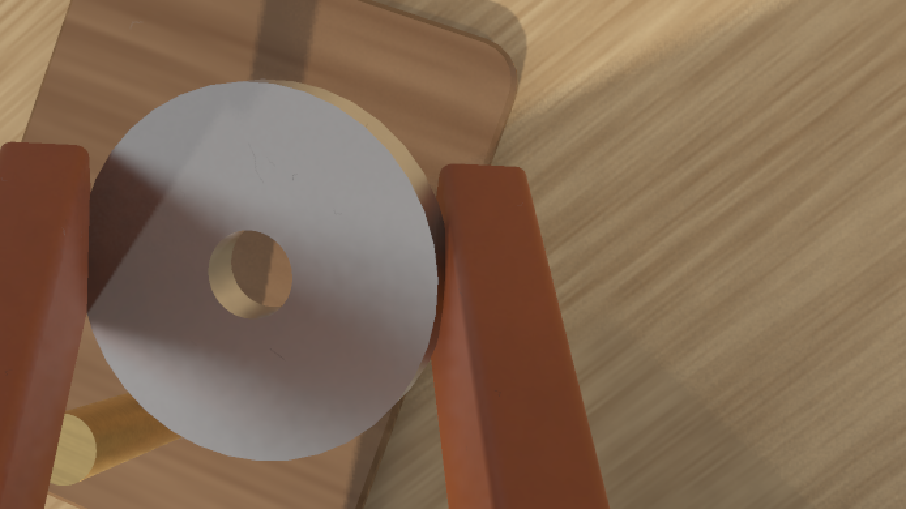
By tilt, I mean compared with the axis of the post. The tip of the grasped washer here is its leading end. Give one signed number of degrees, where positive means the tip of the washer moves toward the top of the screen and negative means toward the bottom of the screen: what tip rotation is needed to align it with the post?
-8
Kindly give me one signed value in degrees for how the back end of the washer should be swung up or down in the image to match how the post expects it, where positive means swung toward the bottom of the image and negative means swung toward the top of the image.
-8°
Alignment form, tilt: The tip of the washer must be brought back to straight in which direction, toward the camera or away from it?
The tip must be brought back 9° away from the camera.
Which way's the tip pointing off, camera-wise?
Toward the camera.
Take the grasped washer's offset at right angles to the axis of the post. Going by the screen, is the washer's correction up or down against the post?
The correction is down on the screen.
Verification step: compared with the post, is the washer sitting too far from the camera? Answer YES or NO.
NO
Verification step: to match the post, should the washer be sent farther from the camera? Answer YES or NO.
YES
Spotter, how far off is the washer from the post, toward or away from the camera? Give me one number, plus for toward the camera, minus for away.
+31.0 mm
